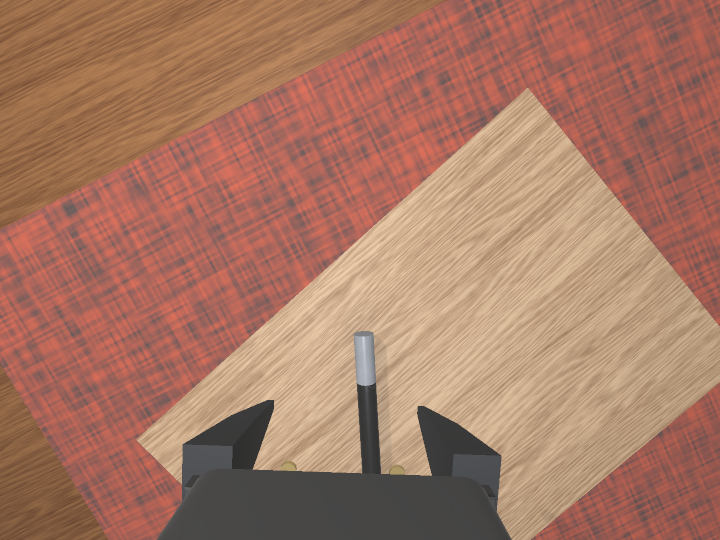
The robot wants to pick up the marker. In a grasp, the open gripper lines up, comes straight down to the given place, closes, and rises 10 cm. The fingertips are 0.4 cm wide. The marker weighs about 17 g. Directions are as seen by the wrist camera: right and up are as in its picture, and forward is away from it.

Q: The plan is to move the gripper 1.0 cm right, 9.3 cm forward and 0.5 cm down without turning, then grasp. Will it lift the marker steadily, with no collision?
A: Yes.
